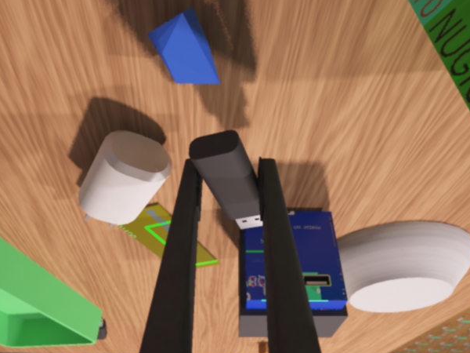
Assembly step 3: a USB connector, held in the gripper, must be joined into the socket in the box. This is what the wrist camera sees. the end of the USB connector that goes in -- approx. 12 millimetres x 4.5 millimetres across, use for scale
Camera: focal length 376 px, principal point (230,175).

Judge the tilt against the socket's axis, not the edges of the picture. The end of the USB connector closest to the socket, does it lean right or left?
It leans right.
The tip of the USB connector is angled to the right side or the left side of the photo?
It is angled to the right side.
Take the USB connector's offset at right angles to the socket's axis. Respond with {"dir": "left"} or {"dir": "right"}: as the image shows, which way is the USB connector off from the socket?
{"dir": "left"}
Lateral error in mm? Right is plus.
-33.3 mm
